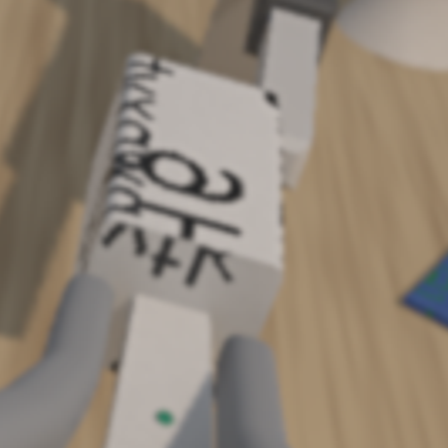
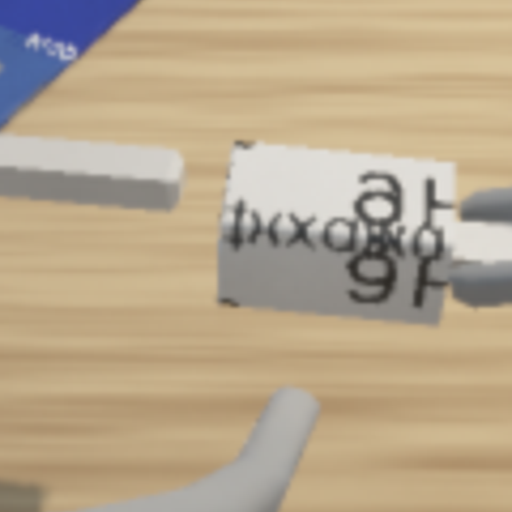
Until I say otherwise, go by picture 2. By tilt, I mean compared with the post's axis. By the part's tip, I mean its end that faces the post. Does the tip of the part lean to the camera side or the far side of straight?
It leans to the camera side, by 8°.

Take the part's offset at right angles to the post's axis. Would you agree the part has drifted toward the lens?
Yes

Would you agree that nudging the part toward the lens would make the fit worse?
Yes

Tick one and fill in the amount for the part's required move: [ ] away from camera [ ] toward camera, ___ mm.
Away from camera, 8.3 mm

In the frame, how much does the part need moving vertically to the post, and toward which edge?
4.0 mm, toward the top edge
